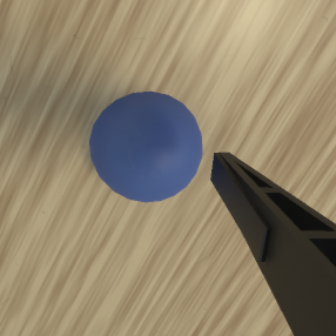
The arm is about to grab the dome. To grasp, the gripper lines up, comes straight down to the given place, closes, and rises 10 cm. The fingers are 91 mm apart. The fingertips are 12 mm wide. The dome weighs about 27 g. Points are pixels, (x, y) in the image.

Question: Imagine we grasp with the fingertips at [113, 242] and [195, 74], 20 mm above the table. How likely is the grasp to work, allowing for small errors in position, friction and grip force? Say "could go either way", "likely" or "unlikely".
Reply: unlikely
